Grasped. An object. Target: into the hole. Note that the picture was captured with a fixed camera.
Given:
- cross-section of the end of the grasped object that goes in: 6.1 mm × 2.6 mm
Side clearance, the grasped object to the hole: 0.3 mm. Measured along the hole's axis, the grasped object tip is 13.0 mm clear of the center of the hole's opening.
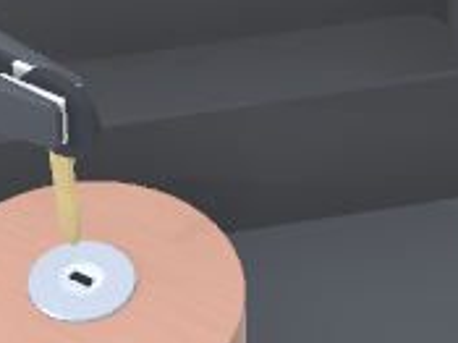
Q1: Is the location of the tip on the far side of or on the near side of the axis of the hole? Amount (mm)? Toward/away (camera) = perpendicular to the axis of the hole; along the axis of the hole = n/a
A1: Far side, 0.5 mm
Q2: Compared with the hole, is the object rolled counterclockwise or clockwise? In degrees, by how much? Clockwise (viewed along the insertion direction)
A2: Can't tell exactly from this view: somewhere between 11° clockwise and 26° counterclockwise. I'd look again from closer, or from another side.
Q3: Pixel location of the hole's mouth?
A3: (81, 278)
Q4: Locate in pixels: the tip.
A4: (74, 241)
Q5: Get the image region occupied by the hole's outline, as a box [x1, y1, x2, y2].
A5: [67, 270, 95, 287]
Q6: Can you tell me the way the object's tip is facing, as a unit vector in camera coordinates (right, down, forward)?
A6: [0.07, 0.80, 0.59]
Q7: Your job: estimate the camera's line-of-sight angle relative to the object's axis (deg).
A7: 45°
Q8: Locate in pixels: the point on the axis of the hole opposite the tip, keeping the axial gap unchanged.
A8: (78, 243)
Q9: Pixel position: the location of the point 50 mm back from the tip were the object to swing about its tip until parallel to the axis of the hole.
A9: (60, 93)
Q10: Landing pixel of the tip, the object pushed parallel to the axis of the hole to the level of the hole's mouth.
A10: (78, 277)
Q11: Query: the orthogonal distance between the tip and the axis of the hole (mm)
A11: 1.0 mm
